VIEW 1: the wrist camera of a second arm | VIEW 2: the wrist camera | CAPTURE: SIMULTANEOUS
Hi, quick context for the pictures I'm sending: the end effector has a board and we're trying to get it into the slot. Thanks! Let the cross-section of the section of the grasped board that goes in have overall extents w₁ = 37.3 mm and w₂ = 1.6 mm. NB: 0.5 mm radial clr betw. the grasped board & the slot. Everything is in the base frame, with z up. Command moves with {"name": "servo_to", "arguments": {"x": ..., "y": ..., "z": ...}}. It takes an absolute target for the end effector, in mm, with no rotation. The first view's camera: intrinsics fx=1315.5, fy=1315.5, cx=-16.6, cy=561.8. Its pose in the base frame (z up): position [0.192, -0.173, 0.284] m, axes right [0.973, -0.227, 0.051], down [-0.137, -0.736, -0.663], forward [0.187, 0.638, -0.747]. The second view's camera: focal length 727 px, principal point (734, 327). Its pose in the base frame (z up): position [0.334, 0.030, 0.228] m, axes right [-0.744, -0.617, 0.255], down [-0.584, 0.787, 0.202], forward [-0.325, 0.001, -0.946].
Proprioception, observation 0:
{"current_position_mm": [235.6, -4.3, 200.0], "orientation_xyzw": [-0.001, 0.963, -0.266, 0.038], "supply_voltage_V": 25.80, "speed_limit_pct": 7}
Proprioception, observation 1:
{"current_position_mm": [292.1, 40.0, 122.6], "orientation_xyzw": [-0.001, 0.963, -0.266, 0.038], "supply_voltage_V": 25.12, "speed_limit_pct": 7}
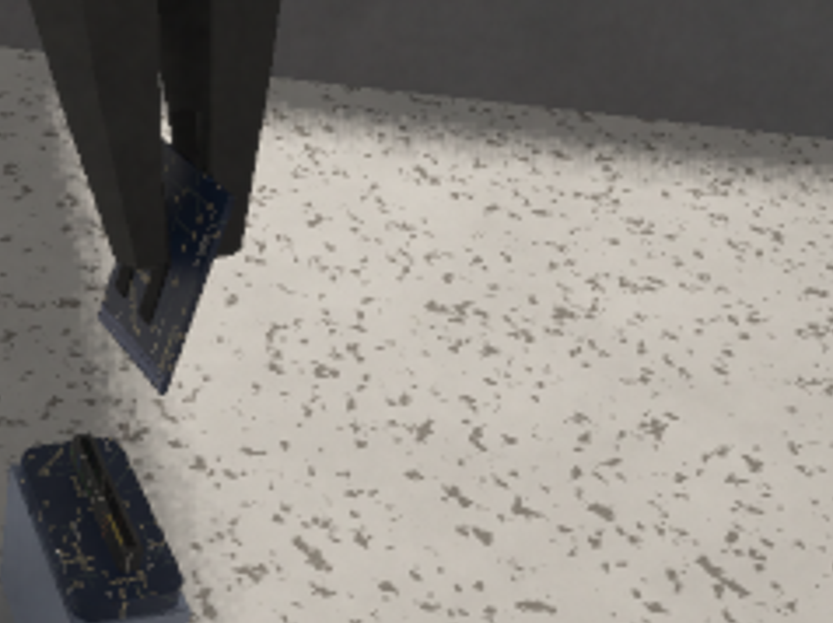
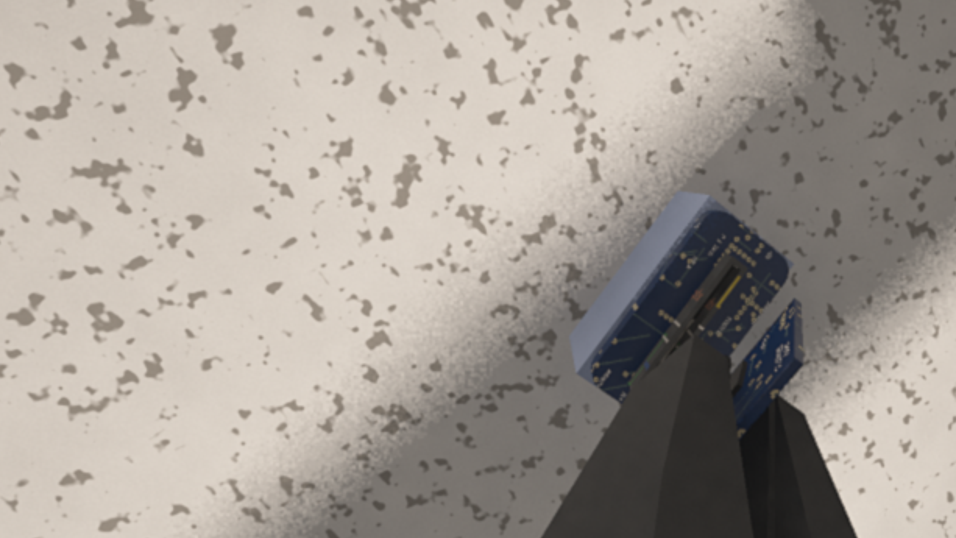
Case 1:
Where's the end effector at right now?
[292.1, 40.0, 122.6]
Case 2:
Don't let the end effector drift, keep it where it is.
{"name": "servo_to", "arguments": {"x": 292.1, "y": 40.0, "z": 122.6}}
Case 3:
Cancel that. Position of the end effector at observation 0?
[235.6, -4.3, 200.0]
